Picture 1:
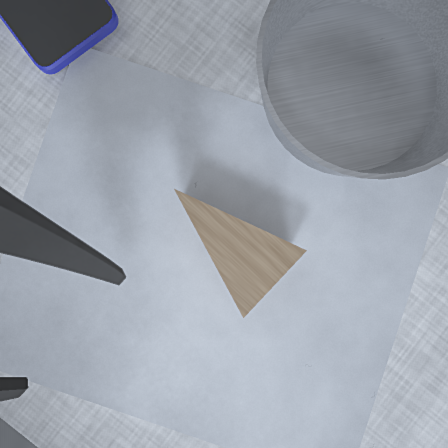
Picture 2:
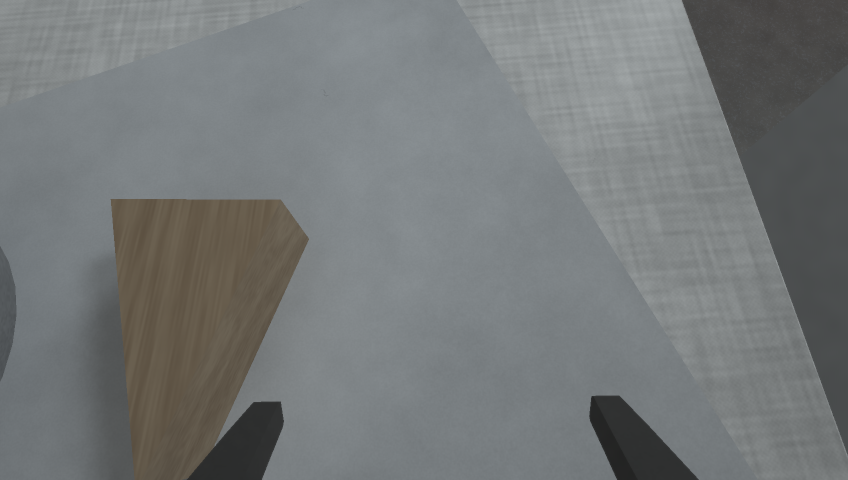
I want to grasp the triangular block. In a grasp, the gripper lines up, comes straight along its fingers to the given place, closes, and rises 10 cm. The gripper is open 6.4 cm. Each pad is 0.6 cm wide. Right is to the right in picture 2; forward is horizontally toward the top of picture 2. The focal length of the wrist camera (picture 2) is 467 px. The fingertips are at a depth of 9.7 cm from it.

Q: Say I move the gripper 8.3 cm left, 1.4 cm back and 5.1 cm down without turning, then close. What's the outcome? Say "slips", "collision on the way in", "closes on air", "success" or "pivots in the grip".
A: success

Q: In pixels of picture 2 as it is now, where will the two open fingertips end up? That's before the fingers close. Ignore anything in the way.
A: (58, 459) and (267, 456)

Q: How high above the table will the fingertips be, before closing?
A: 2.4 cm

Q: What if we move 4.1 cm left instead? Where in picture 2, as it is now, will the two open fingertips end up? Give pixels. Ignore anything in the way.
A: (89, 411) and (392, 406)

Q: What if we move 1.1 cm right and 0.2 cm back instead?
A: (336, 422) and (648, 417)

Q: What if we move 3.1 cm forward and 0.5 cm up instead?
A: (290, 264) and (579, 258)

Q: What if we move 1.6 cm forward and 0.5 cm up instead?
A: (282, 329) and (588, 323)

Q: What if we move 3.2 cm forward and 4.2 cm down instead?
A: (333, 303) and (536, 299)

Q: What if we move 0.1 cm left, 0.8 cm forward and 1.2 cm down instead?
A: (298, 375) and (568, 370)

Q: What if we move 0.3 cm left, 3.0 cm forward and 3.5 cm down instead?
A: (319, 304) and (531, 300)

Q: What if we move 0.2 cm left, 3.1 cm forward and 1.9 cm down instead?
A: (307, 290) and (545, 285)
